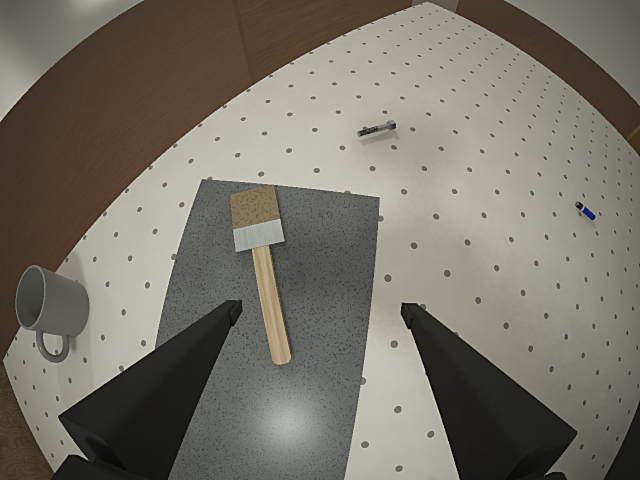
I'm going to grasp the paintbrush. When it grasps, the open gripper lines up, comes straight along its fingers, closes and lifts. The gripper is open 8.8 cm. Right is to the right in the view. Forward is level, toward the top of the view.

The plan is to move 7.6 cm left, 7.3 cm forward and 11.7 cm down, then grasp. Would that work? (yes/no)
yes

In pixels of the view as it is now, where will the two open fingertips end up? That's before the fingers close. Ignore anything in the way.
[211, 250] and [291, 252]

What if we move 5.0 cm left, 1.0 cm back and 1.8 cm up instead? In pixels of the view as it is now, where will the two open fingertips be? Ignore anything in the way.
[148, 312] and [307, 325]

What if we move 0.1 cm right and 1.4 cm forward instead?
[245, 281] and [401, 283]

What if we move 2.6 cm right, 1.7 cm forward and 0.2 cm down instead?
[289, 276] and [439, 276]

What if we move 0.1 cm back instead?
[242, 307] and [400, 309]
